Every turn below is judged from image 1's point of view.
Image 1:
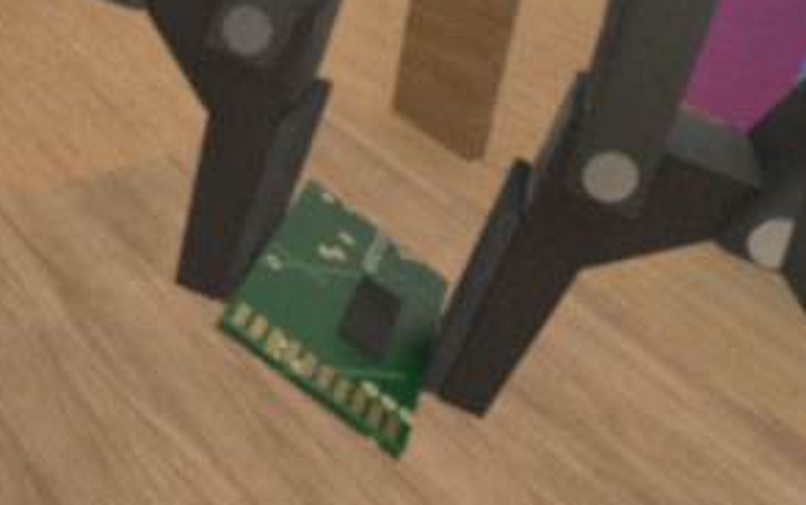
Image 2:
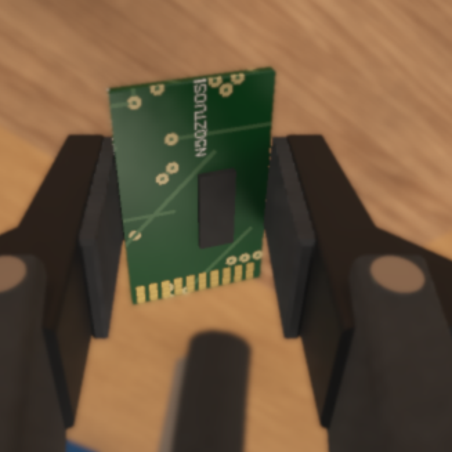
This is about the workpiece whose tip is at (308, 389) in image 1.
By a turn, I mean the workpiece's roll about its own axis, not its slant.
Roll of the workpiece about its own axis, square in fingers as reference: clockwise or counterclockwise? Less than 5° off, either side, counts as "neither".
Clockwise
